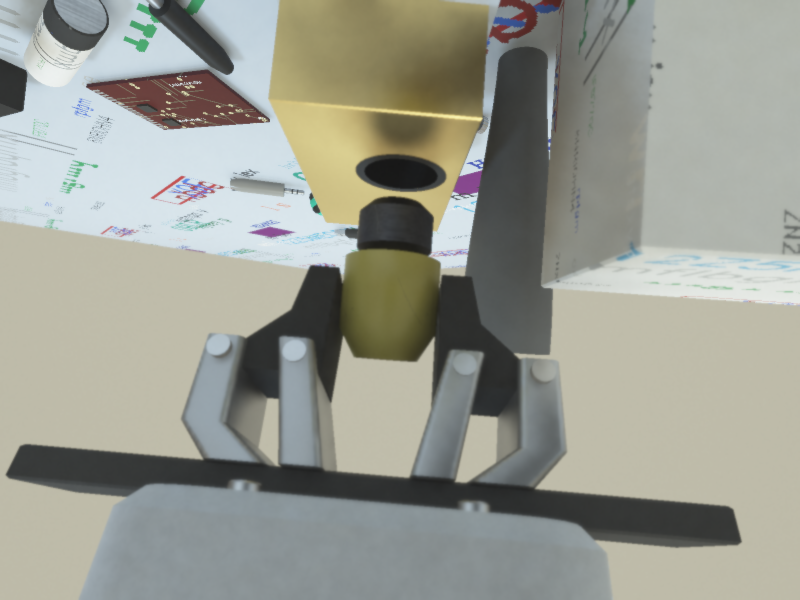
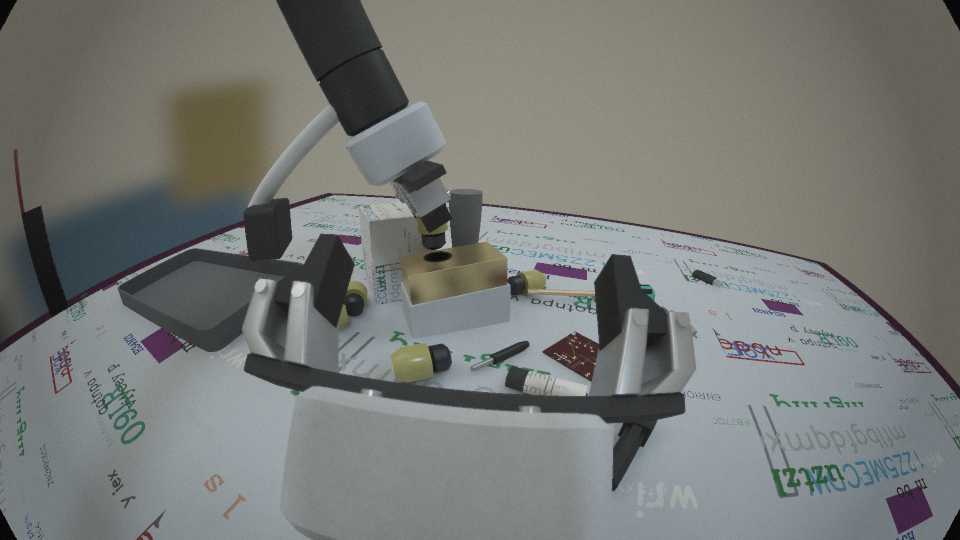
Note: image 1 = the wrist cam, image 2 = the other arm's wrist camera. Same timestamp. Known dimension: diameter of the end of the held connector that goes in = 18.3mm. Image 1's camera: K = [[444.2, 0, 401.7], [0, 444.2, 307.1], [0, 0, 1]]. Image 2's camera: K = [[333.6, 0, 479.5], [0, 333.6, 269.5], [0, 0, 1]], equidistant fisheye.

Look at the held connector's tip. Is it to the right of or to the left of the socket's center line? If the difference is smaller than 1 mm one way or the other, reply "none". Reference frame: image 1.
none
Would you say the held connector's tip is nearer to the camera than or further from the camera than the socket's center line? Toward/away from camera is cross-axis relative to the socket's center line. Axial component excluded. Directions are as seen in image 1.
nearer
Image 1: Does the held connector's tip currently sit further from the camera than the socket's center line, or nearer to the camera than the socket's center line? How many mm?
nearer, 2.1 mm
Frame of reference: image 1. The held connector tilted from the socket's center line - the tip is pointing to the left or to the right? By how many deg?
0.0°
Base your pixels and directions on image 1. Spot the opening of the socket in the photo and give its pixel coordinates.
[400, 174]
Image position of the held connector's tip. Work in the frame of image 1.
[397, 205]
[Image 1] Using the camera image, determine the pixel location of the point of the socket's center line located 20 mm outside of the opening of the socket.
[394, 252]
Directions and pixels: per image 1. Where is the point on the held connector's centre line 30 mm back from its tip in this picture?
[388, 327]
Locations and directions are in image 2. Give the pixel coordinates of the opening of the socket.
[437, 256]
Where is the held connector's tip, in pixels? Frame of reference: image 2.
[434, 246]
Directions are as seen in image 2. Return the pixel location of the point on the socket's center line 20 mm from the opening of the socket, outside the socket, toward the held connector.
[435, 232]
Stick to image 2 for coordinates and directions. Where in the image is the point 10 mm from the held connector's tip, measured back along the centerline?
[433, 234]
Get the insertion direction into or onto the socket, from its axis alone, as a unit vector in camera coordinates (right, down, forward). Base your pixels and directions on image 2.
[0.04, 0.91, 0.42]
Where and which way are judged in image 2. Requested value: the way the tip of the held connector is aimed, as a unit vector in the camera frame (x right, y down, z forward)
[0.04, 0.91, 0.42]
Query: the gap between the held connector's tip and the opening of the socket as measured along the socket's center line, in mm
8.8 mm
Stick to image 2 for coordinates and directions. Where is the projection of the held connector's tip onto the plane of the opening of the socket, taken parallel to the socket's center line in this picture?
[435, 257]
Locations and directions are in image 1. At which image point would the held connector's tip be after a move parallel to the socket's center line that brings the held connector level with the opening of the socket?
[400, 171]
